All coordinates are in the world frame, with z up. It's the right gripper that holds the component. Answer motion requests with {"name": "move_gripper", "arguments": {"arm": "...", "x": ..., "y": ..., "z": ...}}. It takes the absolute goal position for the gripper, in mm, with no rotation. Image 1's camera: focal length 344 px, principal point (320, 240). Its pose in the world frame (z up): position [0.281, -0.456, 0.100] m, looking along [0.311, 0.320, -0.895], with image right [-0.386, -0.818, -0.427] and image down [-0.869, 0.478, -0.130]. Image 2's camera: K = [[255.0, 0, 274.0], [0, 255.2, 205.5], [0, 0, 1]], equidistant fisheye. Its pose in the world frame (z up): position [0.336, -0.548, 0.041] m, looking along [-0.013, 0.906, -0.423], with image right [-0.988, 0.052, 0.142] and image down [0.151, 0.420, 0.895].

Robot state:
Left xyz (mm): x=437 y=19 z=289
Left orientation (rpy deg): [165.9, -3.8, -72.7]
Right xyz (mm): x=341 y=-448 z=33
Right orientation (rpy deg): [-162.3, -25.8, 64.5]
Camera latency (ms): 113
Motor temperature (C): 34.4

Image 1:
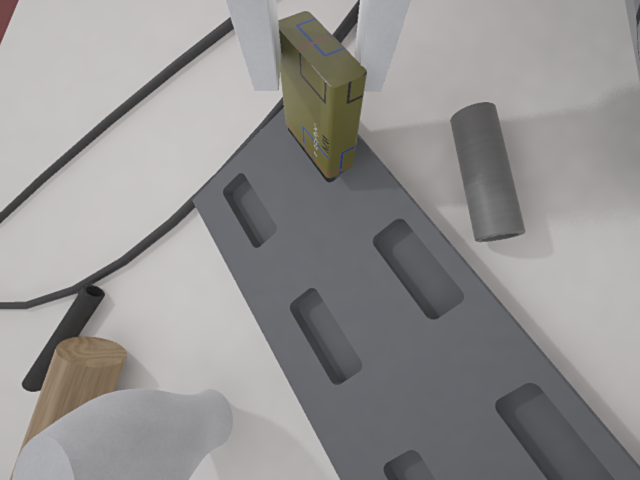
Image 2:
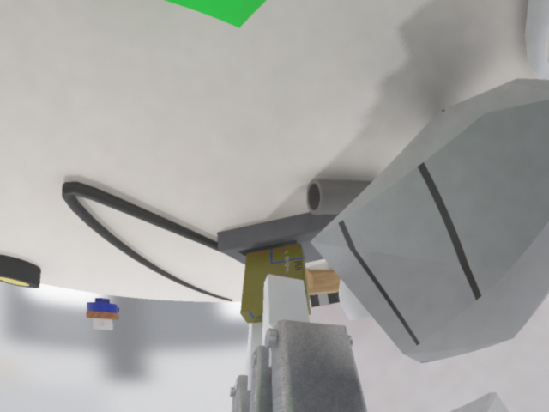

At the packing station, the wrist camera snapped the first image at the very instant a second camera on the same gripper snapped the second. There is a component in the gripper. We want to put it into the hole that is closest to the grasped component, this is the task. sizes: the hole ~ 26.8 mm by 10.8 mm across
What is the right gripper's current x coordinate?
341
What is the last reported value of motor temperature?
34.4 C
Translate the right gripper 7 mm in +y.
{"name": "move_gripper", "arguments": {"arm": "right", "x": 341, "y": -441, "z": 33}}
